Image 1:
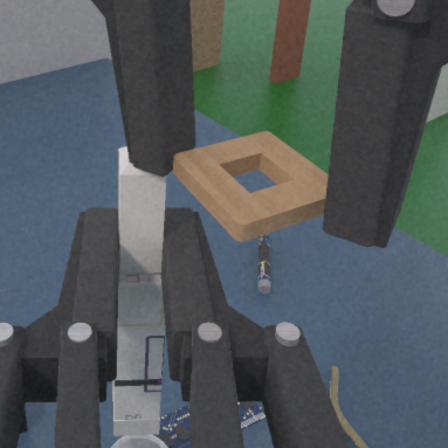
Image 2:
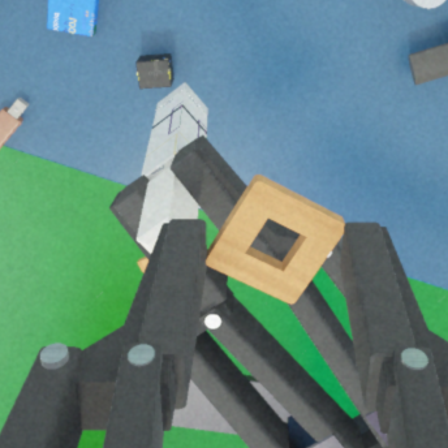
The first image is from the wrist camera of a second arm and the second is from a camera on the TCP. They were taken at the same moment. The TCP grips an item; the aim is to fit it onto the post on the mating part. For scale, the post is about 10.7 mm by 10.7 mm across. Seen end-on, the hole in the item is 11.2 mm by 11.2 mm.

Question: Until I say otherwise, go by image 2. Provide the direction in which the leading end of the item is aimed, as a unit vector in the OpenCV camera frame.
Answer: [-0.08, -0.34, 0.94]
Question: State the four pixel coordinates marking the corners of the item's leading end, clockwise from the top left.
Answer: (256, 171), (345, 217), (291, 294), (204, 254)
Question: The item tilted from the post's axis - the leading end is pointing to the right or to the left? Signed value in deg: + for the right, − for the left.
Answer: 1
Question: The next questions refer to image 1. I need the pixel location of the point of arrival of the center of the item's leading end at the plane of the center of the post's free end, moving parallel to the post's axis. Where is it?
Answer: (253, 192)
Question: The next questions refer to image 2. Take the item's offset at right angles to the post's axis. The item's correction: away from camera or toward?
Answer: Away from the camera.
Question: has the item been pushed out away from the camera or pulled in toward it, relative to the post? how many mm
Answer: pulled in toward the camera, 1.7 mm
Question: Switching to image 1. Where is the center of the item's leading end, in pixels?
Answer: (253, 189)
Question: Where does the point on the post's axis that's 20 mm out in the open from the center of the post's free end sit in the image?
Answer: (144, 78)
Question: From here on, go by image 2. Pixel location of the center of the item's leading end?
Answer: (274, 236)
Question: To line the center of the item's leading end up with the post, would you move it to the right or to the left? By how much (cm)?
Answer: Left, 2.71 cm
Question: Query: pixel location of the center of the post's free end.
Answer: (166, 246)
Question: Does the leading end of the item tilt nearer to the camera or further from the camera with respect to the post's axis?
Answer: Further
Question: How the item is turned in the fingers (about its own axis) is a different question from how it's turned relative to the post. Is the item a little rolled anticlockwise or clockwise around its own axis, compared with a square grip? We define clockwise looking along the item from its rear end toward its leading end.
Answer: Clockwise
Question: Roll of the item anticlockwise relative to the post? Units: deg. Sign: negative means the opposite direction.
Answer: 22
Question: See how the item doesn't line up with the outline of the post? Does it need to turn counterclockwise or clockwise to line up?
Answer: clockwise
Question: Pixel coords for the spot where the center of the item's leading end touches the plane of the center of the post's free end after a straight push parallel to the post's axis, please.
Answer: (274, 234)
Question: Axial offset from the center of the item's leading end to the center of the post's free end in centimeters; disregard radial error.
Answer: 0.08 cm
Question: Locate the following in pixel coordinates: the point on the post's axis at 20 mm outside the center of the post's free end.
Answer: (160, 296)
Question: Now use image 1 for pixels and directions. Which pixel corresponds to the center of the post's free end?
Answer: (142, 154)
